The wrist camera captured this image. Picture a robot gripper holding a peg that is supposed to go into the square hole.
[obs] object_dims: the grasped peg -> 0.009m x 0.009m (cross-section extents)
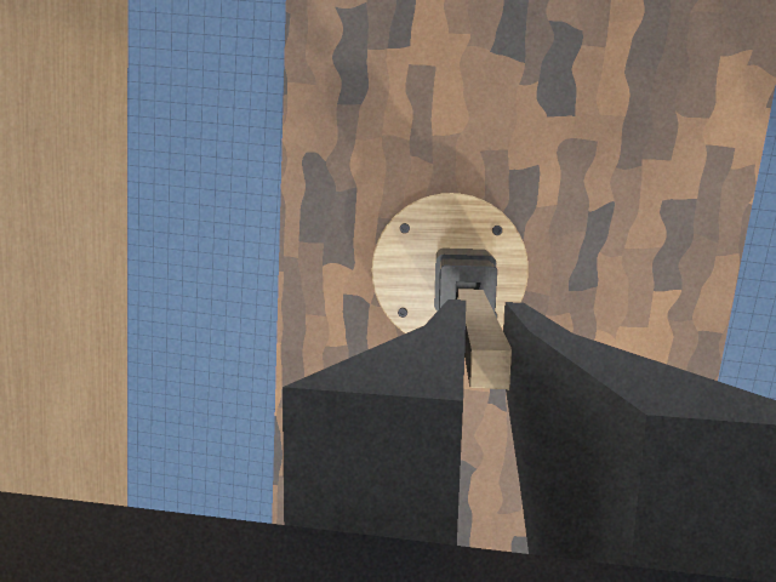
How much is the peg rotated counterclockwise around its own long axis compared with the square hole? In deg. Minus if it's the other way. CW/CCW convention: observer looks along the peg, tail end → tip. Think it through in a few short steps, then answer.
Across its tip, its midline runs from (457, 300) to (482, 301)
Matched to the square hole, that would run from (457, 300) to (482, 301)
So it's rolled about 0°
=> 0
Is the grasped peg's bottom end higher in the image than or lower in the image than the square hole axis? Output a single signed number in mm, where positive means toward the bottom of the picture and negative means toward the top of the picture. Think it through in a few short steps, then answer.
Tip at (470, 301), square hole at (467, 293)
Gap along the axis ≈ 14.5 mm
Pushed straight in, it lands at (467, 294)
Its miss has a component of 0.2 px toward the bottom of the picture
Scale that way ≈ 2.46 px/mm
Offset = 0.2 / 2.46 = 0.1 mm
=> 0.1
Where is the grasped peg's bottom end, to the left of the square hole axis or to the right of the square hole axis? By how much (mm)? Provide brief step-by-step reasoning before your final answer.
Tip at (470, 301), square hole at (467, 293)
Gap along the axis ≈ 14.5 mm
Pushed straight in, it lands at (467, 294)
Its miss has a component of 0.0 px right
Scale that way ≈ 2.53 px/mm
Offset = 0.0 / 2.53 = 0.0 mm
=> 0.0 mm
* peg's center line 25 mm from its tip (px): (474, 316)
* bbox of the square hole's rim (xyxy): [455, 282, 480, 305]
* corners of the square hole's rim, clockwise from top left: (456, 282), (480, 282), (479, 305), (455, 304)
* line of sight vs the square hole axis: 11 degrees
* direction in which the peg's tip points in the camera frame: [0.10, -0.18, 0.98]
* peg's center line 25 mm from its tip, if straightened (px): (474, 316)
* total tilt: 0 degrees
